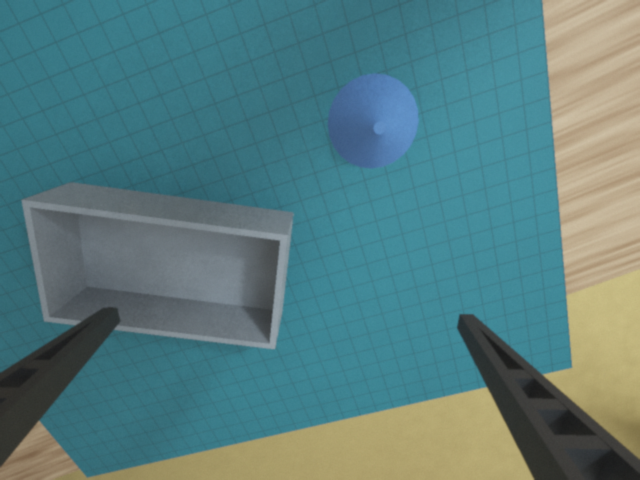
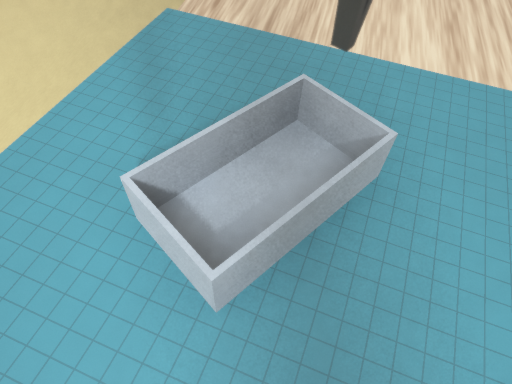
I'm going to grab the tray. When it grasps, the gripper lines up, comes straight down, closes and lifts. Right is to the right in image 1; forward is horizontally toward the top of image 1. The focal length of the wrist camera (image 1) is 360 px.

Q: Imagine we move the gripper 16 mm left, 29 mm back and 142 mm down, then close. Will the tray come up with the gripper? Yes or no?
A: Yes

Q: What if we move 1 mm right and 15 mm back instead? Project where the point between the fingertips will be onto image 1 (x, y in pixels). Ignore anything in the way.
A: [293, 359]

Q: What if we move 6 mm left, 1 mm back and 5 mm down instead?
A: [271, 311]

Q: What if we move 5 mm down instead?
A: [289, 307]

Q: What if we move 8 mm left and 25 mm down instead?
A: [273, 276]
